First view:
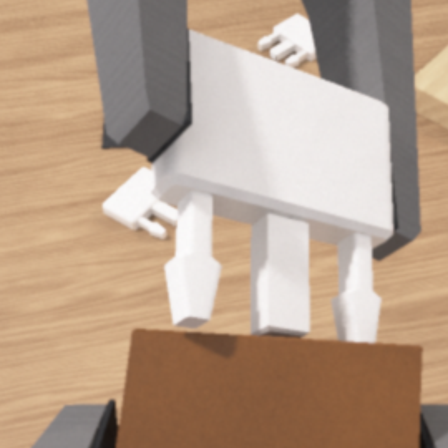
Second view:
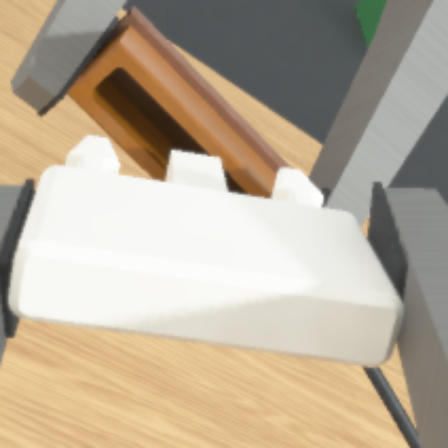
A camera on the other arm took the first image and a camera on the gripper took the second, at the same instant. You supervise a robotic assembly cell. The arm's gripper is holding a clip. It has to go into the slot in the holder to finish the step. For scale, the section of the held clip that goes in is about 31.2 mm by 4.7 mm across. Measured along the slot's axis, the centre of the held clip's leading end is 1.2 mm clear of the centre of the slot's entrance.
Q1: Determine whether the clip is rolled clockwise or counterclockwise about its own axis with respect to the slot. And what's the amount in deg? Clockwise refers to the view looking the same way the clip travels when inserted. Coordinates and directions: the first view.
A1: 35° counterclockwise
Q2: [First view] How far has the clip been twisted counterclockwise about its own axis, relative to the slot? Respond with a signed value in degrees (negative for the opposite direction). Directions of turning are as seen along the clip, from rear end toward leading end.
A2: 35
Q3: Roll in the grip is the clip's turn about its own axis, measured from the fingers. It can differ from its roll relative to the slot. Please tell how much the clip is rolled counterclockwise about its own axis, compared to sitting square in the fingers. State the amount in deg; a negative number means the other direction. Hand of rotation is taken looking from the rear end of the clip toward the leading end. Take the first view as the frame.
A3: -10
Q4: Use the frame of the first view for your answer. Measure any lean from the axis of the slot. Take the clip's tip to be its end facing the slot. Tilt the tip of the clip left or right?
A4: Left
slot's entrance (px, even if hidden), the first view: (278, 345)
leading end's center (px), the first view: (279, 336)
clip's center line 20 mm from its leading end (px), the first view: (279, 196)
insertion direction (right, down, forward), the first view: [-0.08, 0.97, -0.23]
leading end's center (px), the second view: (192, 170)
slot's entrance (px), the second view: (192, 168)
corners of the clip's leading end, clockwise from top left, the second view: (85, 134), (302, 170), (294, 204), (79, 169)
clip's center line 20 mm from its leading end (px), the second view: (200, 230)
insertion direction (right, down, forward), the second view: [-0.02, -0.23, 0.97]
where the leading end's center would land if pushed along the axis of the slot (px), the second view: (192, 167)
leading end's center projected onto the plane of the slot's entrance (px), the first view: (278, 345)
